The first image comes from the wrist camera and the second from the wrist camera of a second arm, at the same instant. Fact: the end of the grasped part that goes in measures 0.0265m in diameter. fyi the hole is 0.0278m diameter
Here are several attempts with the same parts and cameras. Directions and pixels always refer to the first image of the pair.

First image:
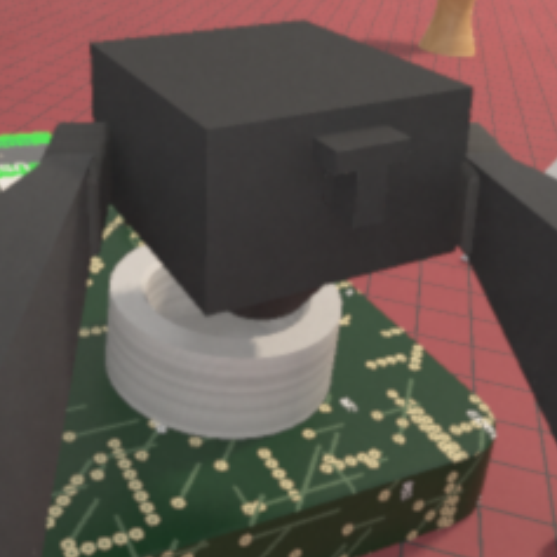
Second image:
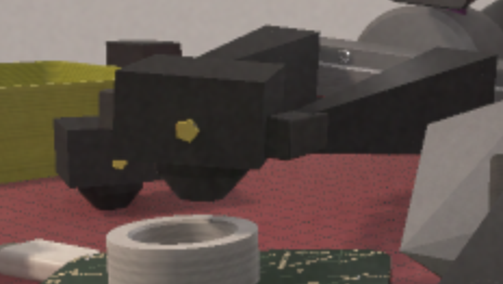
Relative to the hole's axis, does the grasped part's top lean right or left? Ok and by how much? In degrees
left, 5°
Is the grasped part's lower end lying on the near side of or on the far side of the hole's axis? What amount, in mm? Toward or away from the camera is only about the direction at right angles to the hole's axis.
near side, 13 mm
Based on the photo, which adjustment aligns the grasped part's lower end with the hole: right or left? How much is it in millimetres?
left, 6 mm
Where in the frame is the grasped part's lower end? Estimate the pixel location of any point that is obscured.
[259, 295]
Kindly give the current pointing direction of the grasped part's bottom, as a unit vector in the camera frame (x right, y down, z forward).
[-0.01, 0.95, 0.31]

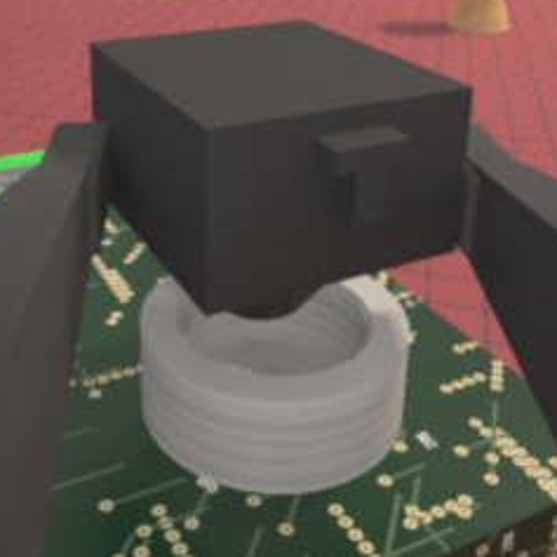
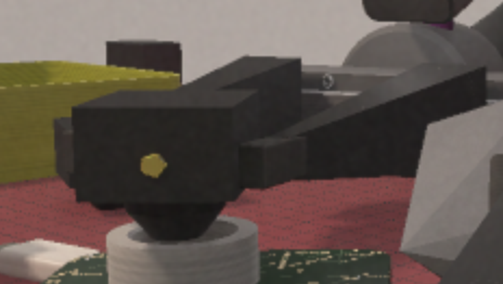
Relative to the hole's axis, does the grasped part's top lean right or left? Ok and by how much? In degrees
0°
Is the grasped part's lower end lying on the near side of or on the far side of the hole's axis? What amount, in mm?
far side, 5 mm
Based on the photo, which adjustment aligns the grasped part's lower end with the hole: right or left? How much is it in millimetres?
right, 2 mm
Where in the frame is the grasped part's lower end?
[259, 295]
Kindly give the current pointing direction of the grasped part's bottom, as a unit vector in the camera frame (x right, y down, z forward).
[-0.01, 0.95, 0.31]

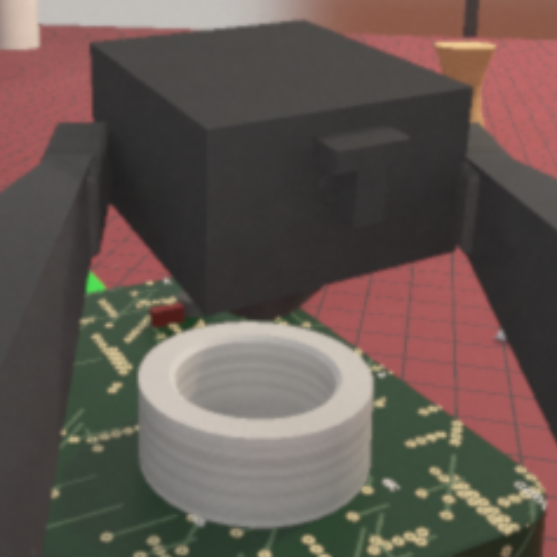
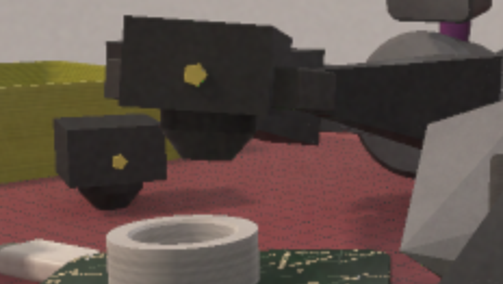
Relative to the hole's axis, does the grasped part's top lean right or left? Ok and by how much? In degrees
right, 1°
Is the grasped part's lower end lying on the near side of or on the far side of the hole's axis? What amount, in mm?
near side, 11 mm
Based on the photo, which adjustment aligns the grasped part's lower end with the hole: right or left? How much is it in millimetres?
0 mm
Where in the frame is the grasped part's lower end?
[259, 295]
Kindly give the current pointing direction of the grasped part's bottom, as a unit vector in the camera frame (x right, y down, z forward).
[-0.01, 0.95, 0.31]

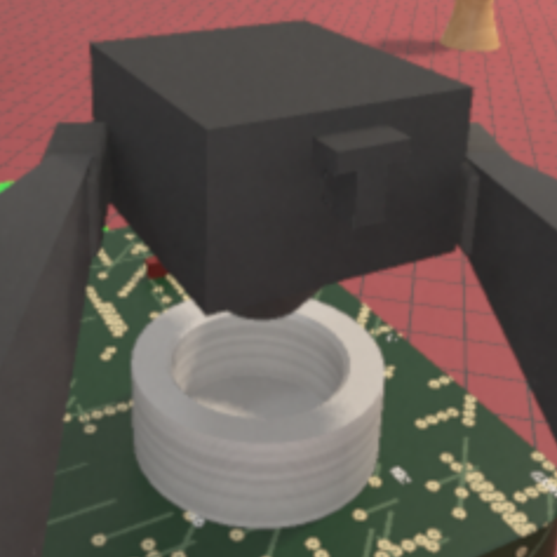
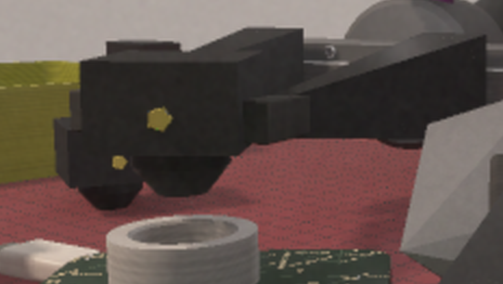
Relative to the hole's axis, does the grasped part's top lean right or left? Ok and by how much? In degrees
0°
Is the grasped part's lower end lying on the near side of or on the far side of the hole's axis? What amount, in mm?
0 mm
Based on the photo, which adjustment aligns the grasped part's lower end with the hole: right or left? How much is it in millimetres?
0 mm
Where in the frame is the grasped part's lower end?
[259, 295]
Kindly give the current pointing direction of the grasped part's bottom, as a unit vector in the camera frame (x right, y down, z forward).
[-0.01, 0.95, 0.31]

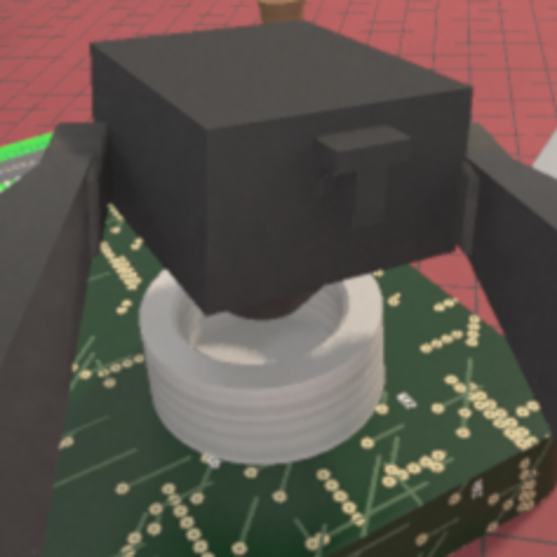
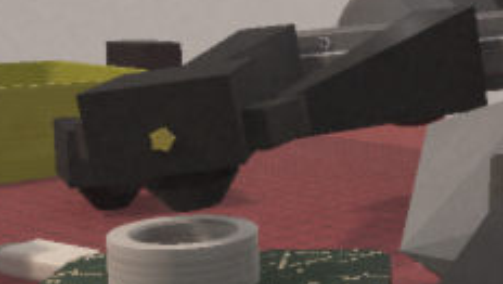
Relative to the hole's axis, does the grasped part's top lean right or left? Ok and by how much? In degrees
right, 7°
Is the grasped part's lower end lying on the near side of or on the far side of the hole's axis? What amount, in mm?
near side, 6 mm
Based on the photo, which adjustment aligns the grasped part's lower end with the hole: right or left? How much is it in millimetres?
0 mm
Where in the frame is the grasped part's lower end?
[259, 295]
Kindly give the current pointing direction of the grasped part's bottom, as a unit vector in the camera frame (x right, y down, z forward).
[-0.01, 0.95, 0.31]

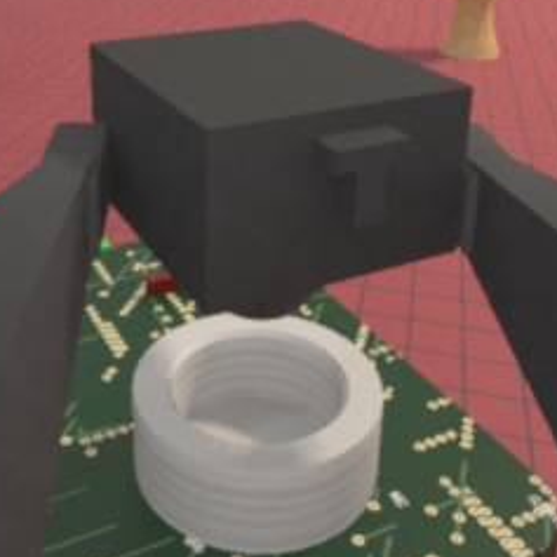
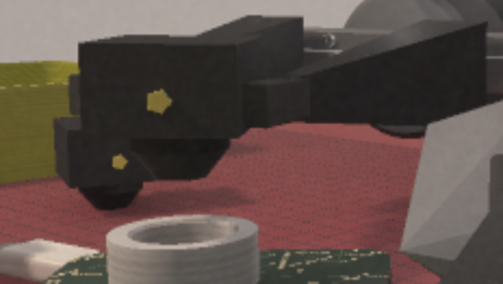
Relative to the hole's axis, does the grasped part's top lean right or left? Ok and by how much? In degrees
0°
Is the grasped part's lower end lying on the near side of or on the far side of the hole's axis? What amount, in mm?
0 mm
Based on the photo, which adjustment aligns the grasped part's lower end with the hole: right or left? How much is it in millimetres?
0 mm
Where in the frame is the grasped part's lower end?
[259, 295]
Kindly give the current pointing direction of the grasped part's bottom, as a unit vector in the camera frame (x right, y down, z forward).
[-0.01, 0.95, 0.31]
